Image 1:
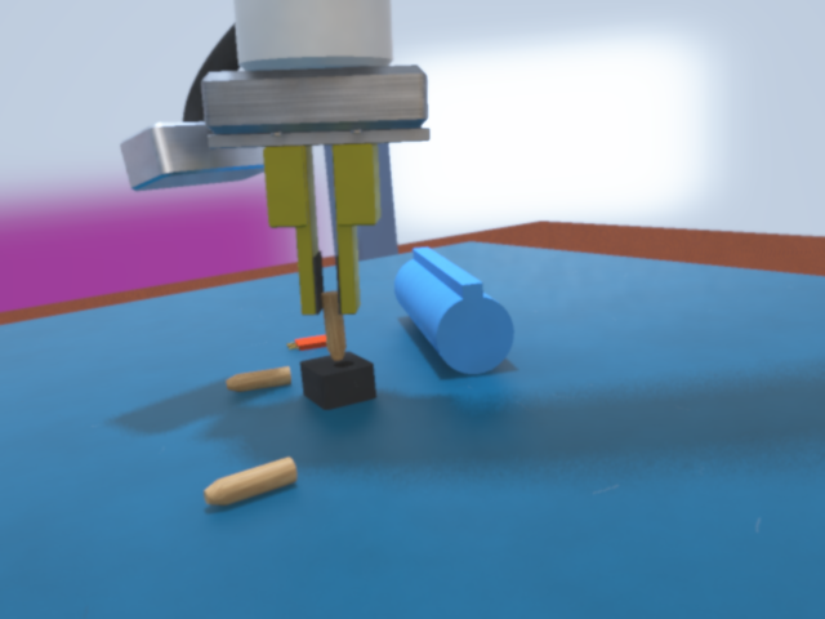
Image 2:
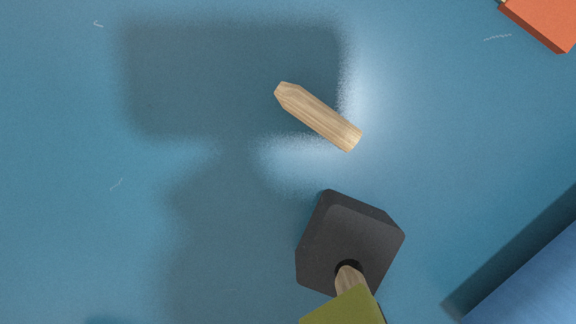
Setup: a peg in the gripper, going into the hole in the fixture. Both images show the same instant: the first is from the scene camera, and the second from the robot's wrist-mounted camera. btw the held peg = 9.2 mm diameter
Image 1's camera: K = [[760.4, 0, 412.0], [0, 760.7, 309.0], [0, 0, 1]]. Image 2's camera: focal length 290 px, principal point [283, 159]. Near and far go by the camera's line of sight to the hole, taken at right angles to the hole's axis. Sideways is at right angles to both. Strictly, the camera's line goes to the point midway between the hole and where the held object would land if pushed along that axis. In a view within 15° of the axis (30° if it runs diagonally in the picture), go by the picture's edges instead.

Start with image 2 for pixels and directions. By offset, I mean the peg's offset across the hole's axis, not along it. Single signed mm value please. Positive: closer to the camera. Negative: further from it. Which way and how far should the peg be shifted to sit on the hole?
-2.4

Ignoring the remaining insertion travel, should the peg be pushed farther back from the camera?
Yes.

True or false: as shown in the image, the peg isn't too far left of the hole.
False
